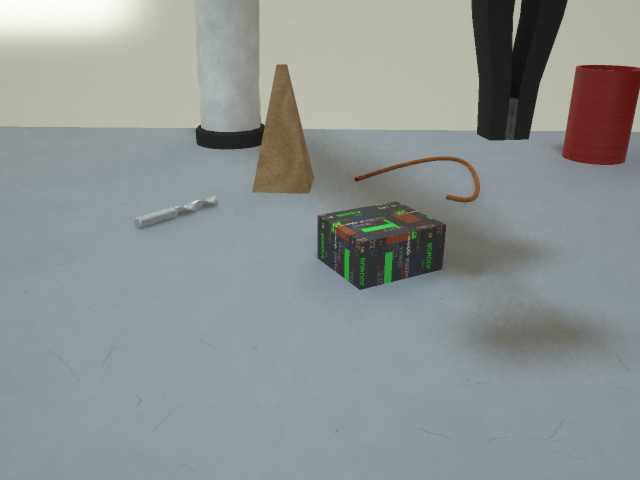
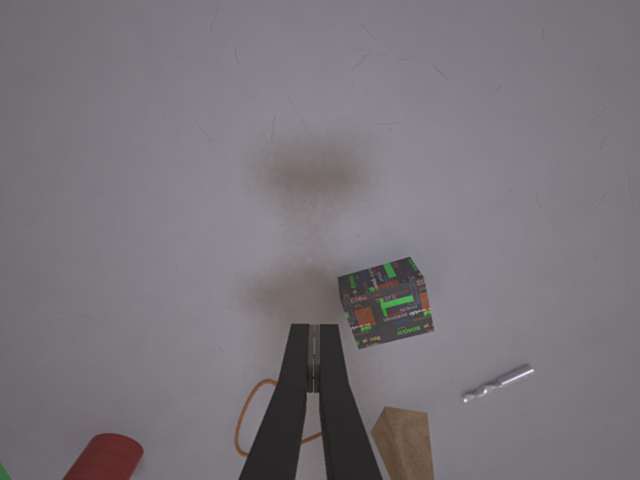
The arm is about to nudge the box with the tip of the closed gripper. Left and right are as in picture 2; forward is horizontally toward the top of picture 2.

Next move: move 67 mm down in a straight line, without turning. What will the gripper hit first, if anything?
Nothing
